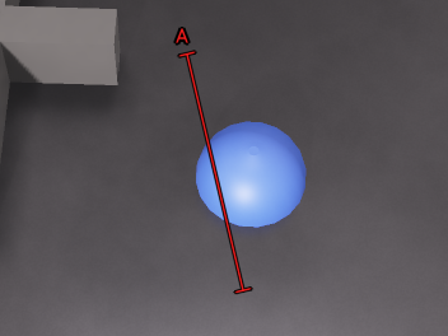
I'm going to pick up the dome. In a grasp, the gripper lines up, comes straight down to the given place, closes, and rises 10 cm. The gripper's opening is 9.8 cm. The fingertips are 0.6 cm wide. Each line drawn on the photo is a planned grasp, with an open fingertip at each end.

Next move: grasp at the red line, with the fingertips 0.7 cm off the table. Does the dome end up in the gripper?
No.
